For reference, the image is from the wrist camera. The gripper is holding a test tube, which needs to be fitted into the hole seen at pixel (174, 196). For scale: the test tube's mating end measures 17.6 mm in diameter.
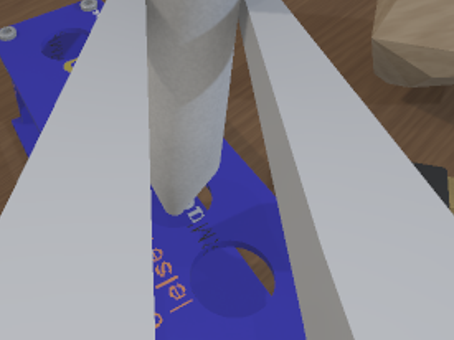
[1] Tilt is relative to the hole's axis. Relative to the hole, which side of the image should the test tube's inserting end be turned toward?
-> Right
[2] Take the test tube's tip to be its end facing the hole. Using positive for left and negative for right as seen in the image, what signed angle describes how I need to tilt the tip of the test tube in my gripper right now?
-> -8°
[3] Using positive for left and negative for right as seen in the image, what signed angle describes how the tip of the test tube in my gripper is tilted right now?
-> 8°
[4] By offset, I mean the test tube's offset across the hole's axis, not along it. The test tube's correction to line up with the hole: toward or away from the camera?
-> Away
